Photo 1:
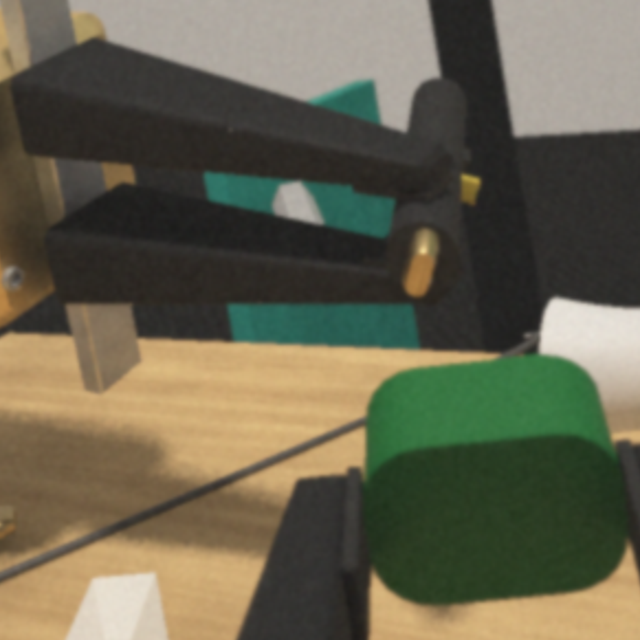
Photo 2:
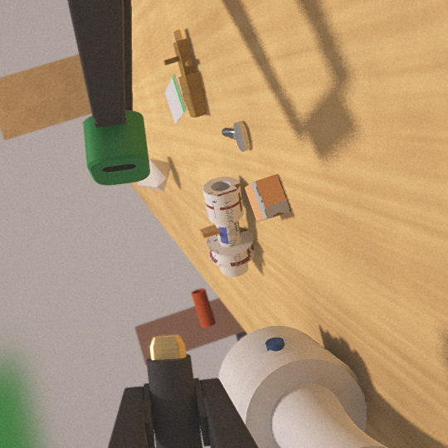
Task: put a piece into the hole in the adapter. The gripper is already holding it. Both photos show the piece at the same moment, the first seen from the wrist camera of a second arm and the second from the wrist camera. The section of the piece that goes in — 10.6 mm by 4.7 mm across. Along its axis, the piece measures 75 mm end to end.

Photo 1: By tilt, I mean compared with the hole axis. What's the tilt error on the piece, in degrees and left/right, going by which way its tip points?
5° left

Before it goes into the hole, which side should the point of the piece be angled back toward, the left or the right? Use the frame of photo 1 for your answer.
It should be angled back toward the right.

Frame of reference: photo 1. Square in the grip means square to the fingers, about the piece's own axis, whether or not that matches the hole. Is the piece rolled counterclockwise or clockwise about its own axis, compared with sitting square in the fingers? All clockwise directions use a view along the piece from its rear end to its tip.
Counterclockwise

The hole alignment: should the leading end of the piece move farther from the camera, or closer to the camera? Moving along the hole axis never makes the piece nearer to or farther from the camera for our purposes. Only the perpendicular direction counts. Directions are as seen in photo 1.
Closer

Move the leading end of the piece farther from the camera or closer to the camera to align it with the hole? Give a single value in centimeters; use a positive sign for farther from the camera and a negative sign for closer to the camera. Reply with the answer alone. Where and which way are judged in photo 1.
-0.84

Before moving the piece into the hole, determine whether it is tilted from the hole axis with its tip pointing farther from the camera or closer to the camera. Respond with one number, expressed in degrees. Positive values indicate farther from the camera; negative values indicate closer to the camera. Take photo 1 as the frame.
1

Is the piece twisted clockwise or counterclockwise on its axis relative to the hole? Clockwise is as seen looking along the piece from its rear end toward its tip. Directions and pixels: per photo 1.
Counterclockwise
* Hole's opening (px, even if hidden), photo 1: (442, 434)
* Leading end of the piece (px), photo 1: (419, 274)
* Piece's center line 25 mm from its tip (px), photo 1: (427, 206)
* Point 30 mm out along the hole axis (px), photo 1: (434, 305)
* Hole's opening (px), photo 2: (119, 168)
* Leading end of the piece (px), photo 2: (165, 336)
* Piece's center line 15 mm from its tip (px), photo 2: (172, 390)
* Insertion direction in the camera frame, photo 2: [-0.11, -0.96, 0.26]
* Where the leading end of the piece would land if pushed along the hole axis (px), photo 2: (143, 162)
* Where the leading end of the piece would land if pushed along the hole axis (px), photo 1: (429, 494)
